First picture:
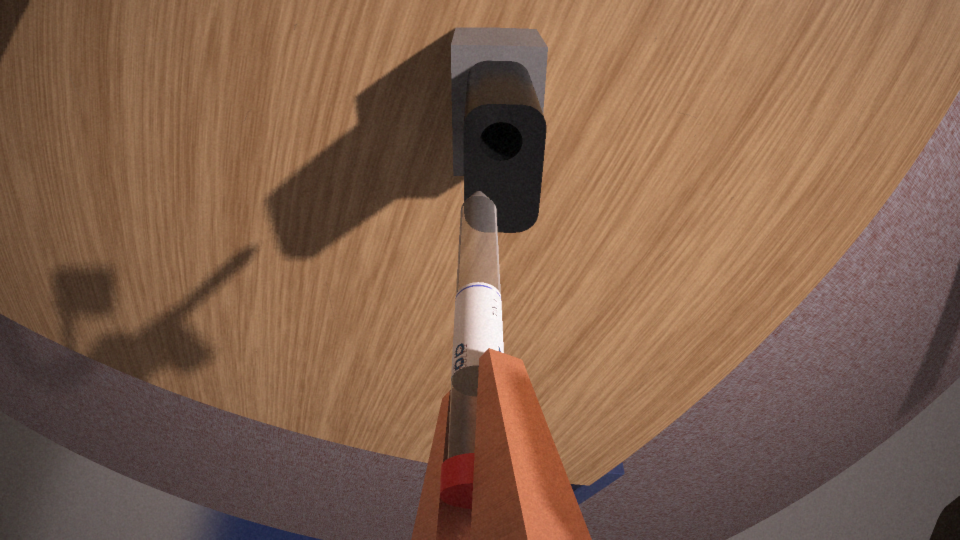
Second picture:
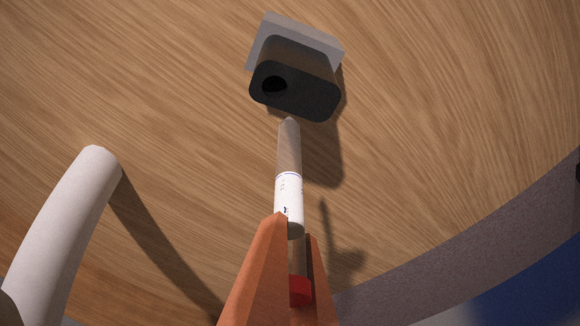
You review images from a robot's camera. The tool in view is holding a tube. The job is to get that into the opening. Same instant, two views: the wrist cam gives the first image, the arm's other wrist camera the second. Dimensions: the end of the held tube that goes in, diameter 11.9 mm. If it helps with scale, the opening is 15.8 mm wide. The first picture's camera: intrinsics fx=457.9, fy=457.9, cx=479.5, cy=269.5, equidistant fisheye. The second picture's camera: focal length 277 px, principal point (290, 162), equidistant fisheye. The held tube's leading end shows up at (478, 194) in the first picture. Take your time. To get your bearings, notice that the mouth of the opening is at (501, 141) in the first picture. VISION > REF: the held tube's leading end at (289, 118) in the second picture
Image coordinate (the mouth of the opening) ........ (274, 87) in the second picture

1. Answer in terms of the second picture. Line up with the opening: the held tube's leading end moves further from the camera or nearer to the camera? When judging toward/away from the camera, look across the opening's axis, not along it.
Nearer
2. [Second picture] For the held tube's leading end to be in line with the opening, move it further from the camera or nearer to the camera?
Nearer
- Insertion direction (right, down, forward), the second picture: [0.00, -0.65, 0.76]
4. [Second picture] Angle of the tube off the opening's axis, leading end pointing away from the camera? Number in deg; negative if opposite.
0.0
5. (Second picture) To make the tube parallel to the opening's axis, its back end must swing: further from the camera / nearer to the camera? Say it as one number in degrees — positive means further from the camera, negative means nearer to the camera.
0.0
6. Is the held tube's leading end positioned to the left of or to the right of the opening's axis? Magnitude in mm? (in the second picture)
9.7 mm right
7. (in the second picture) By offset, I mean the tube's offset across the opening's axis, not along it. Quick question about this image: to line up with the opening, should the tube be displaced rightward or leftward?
It should be displaced leftward.
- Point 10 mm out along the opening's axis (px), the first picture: (502, 153)
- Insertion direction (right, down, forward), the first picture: [0.00, -0.65, 0.76]
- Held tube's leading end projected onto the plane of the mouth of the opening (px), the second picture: (289, 104)
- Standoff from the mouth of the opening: 16.5 mm
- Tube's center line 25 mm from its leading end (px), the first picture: (478, 236)
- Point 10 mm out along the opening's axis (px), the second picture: (273, 94)
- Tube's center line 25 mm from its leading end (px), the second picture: (289, 143)
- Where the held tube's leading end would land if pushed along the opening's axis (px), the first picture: (478, 172)
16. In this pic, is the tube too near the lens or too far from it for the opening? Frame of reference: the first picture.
Too far
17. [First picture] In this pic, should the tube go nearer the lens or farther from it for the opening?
Nearer
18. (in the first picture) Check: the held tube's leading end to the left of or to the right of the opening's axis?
Left
